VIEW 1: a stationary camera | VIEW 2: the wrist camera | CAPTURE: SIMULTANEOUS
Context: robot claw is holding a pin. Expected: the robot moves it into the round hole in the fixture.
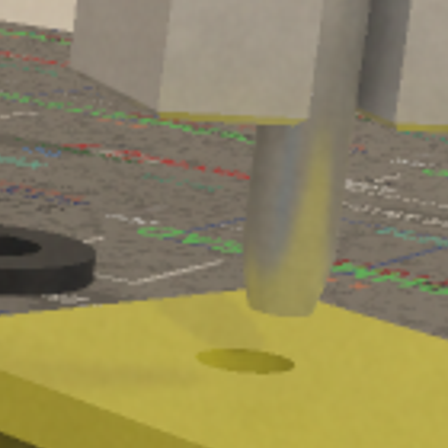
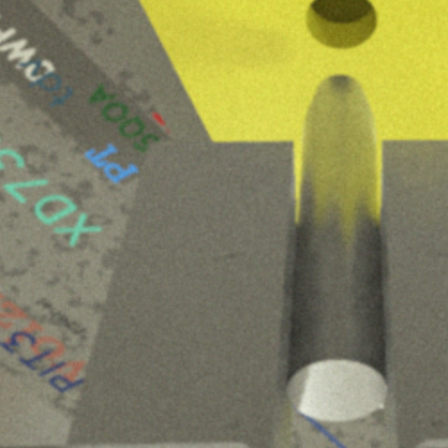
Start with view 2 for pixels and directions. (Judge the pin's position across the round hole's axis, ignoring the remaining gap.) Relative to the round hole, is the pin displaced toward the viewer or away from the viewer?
Away from the viewer
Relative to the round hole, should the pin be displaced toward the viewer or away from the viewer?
Toward the viewer
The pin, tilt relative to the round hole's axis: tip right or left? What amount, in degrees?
1° left
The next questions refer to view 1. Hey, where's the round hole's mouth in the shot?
[245, 360]
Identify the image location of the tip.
[280, 308]
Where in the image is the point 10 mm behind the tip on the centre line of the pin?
[295, 198]
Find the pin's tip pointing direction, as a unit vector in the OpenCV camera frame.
[-0.13, 0.99, 0.10]
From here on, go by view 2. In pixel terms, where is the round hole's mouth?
[341, 19]
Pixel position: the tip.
[339, 92]
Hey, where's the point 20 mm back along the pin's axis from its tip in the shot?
[338, 239]
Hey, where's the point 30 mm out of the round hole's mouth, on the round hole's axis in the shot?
[334, 221]
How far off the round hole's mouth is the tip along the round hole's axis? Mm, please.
6 mm
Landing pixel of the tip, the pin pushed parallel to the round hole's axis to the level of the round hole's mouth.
[340, 58]
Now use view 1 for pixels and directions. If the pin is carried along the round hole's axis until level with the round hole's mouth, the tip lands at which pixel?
[273, 378]
